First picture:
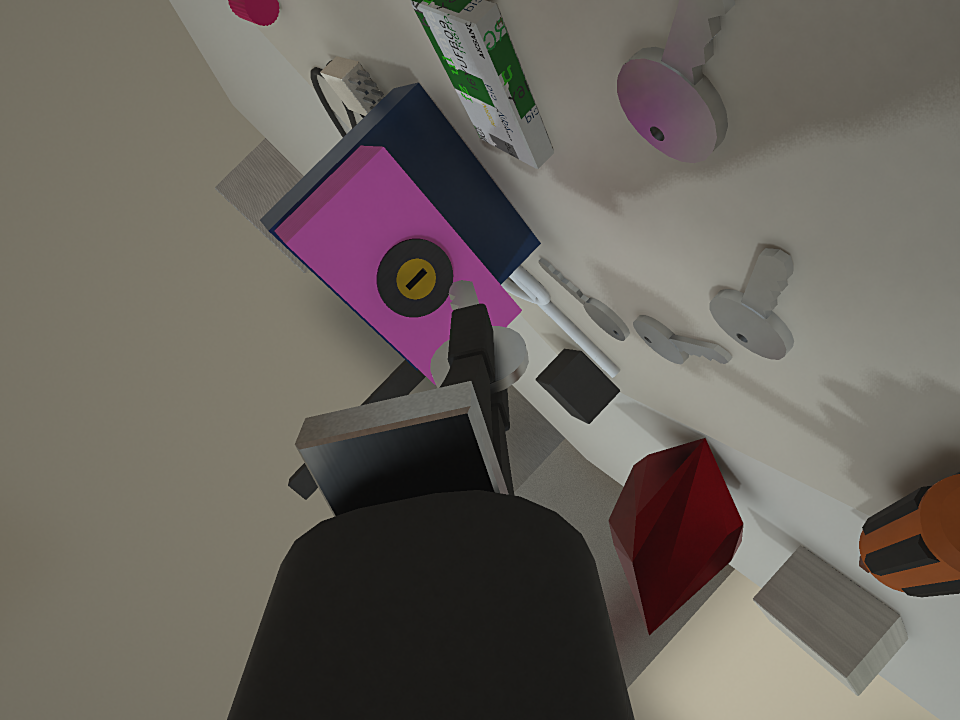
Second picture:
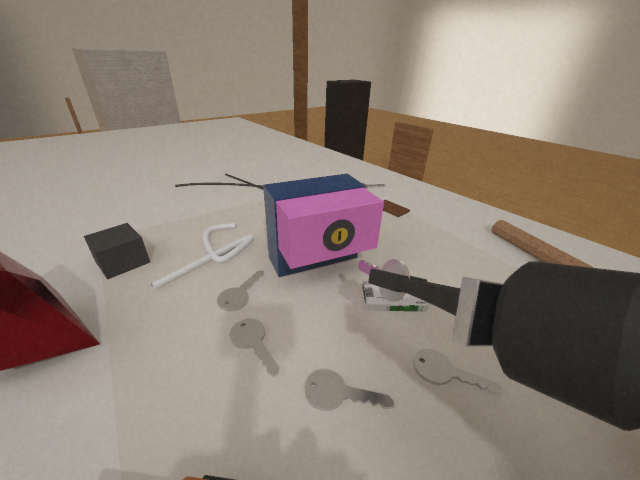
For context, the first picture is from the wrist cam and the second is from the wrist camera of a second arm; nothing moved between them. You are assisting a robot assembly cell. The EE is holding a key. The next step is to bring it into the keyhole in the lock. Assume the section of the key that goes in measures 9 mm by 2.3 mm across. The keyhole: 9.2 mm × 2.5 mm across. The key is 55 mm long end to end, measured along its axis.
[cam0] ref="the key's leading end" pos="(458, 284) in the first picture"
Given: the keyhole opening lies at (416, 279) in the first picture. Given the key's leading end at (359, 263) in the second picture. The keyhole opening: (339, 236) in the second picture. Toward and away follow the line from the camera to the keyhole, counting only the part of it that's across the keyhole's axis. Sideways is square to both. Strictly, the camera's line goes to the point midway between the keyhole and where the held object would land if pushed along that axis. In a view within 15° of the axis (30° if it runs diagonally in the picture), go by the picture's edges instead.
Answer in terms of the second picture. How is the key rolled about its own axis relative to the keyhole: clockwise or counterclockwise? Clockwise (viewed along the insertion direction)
clockwise
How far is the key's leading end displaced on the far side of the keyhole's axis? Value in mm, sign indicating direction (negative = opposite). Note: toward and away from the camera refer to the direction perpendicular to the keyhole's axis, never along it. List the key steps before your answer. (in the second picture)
The second picture: tip at (359, 263), keyhole at (339, 236)
The first picture: tip at (458, 284), keyhole at (416, 279)
Let g be the gap along the axis, d the offset away from the second picture's camera, and s the offset to the right in the second picture
s ≈ -2.7 mm
In the second picture it looks 25.0 mm out along the axis: 0.67 g + 0.74 d + 0.01 s = 25.0
In the first picture it looks -5.8 mm across the axis (down is positive): -0.91 d + 0.42 s = -5.8
Solving: g = 31.7 mm, d = 5.1 mm
Final answer: 5.1
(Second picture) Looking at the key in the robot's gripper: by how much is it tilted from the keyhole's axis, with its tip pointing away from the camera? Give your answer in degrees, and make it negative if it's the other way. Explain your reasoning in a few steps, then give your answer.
Tip at (359, 263)
10 mm back along its center line: (366, 266)
If it were straight, that would be at (366, 270)
The difference has a component of 2.7 px closer to the camera
At about 0.91 px/mm, that's 2.7 / 0.91 = 3.0 mm
Its rear end leans asin(3.0 / 10) = 17° that way, so its tip points farther from the camera
Final answer: 17
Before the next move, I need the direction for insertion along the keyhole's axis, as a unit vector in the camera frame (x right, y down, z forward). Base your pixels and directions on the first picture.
[-0.41, -0.32, 0.86]
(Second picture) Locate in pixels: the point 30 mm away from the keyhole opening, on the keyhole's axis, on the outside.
(358, 255)
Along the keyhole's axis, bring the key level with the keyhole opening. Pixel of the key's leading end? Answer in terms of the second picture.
(340, 241)
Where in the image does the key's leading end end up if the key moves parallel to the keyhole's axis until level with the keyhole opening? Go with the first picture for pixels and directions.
(425, 266)
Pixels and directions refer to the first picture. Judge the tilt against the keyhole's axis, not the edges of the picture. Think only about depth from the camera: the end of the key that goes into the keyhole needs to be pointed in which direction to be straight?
Toward the camera
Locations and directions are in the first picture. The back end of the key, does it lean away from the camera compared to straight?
No
